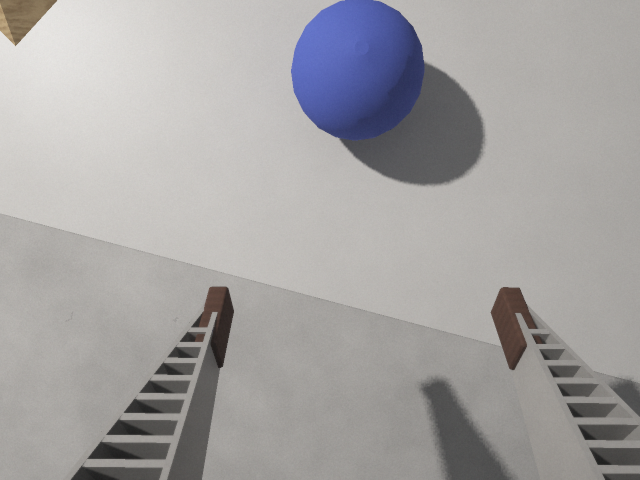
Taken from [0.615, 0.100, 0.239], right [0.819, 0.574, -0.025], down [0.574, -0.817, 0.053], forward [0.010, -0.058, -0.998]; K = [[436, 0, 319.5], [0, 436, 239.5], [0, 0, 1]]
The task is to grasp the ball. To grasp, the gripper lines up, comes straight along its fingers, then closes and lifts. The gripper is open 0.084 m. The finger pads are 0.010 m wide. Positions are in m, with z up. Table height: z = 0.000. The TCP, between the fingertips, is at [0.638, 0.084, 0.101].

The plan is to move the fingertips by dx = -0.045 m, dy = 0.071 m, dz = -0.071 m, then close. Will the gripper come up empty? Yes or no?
No

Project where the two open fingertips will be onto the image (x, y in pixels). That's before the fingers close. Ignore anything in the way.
[272, 94] and [450, 92]

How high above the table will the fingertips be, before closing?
0.030 m
